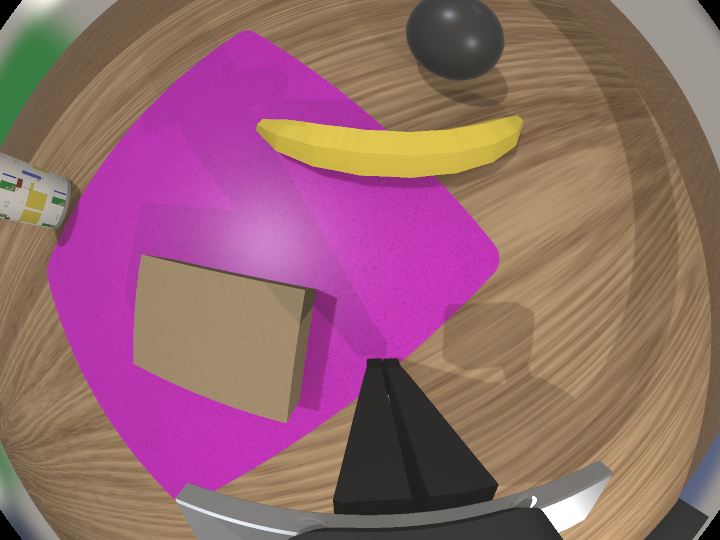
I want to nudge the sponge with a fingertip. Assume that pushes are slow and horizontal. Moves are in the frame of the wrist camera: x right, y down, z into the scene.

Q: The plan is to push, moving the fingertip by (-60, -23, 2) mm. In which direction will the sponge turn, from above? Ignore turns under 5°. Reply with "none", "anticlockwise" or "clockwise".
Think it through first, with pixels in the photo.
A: The push goes from (382, 365) to (262, 316).
In the photo, it goes mostly left.
The center of mass is at (213, 331). Projected to the push's height, it's at (220, 329).
The push's line passes above the center of mass.
Pushing left, above the center of mass, turns it counterclockwise.
Answer: anticlockwise

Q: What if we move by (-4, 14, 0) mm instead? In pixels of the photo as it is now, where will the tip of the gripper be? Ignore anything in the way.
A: (373, 390)

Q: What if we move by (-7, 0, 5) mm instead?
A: (367, 362)
